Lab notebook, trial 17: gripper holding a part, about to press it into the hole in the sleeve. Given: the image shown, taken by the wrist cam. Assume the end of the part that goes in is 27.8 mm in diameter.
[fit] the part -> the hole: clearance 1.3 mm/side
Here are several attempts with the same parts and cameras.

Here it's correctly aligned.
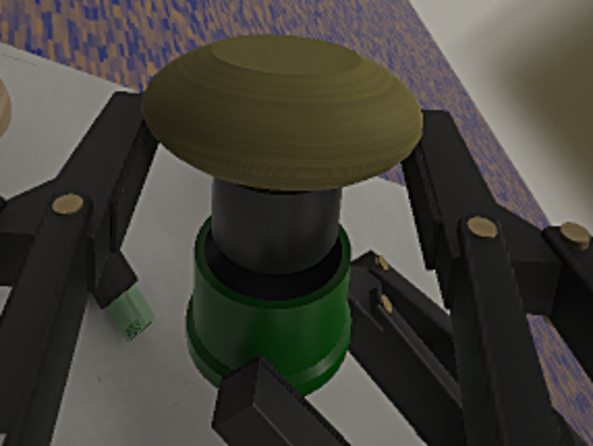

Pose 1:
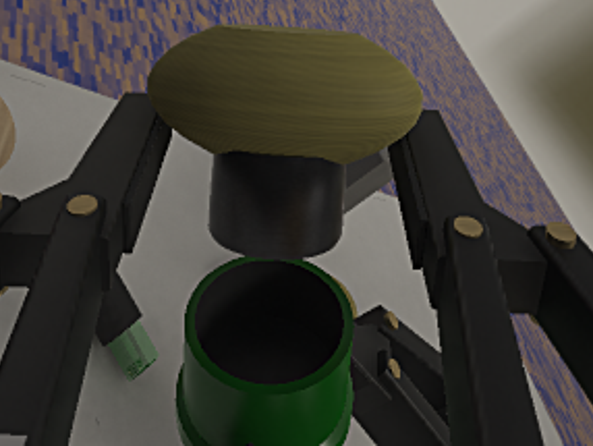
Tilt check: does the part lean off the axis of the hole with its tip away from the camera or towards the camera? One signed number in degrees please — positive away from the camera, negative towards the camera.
-20
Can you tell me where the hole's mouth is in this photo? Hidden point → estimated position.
(269, 315)
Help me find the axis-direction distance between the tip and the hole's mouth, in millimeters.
15 mm

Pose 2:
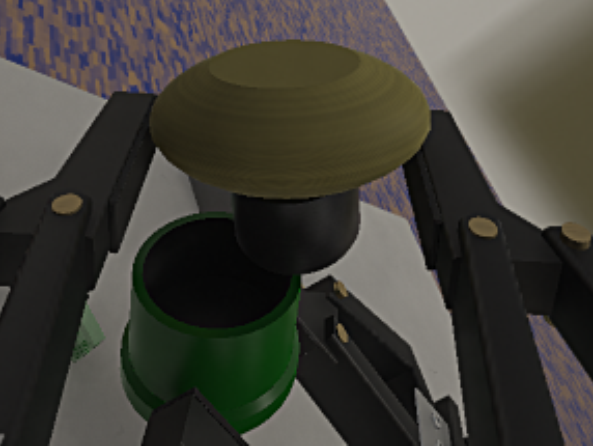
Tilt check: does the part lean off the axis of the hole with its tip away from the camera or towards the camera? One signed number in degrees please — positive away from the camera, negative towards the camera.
7
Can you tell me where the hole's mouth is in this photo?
(218, 267)
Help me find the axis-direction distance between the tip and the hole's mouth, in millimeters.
3 mm

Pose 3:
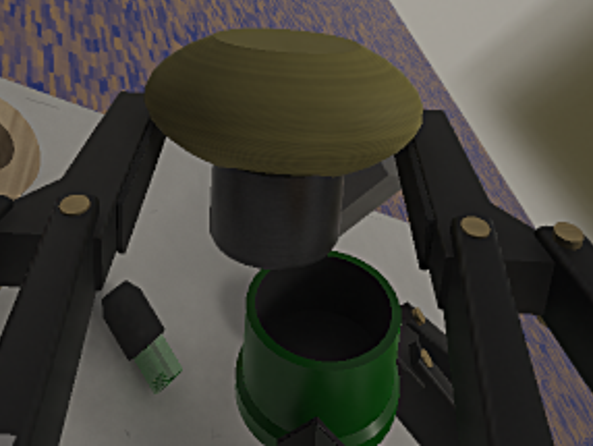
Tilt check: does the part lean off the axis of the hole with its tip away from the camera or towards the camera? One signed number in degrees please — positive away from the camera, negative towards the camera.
-7
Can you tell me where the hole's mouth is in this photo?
(323, 302)
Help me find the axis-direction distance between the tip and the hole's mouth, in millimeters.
19 mm

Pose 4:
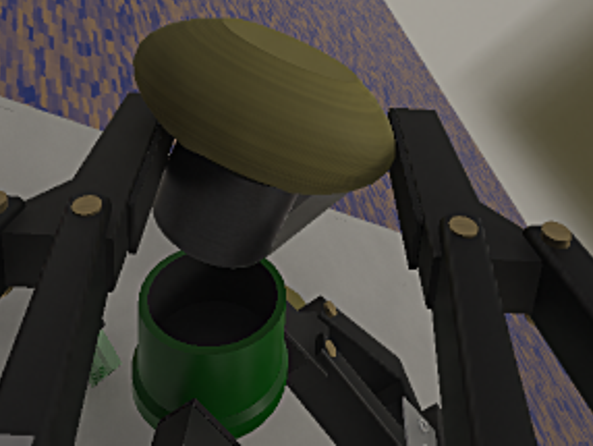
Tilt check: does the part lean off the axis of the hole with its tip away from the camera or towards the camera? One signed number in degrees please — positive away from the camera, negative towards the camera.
-3
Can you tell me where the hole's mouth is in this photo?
(213, 293)
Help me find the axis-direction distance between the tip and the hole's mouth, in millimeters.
26 mm

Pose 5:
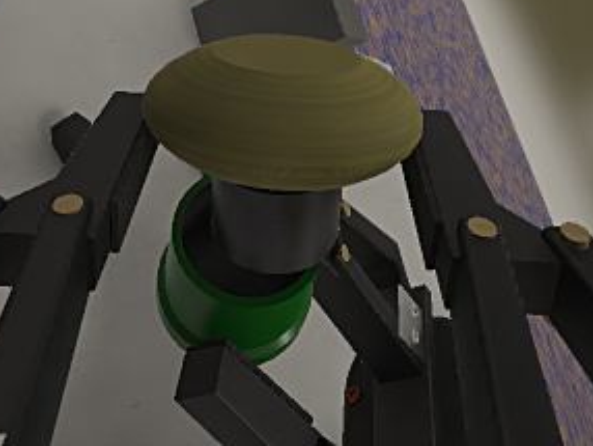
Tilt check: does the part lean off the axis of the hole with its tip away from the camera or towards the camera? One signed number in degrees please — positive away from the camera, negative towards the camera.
-14
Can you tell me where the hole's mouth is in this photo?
(249, 230)
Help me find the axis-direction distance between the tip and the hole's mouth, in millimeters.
6 mm

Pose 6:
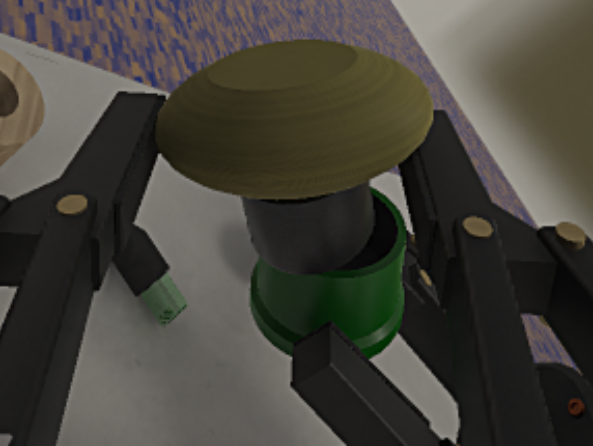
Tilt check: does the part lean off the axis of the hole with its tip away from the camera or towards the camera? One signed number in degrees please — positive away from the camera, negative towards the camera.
6
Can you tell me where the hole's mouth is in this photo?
(333, 221)
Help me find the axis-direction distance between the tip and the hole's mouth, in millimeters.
6 mm

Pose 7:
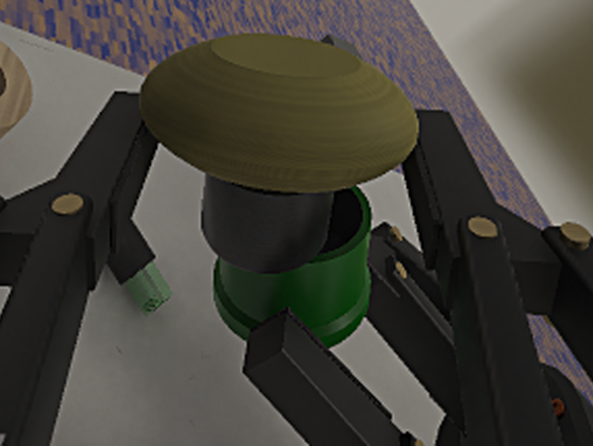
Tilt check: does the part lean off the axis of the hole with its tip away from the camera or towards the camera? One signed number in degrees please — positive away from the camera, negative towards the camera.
0
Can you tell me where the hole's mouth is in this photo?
(297, 207)
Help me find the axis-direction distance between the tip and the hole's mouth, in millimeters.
1 mm
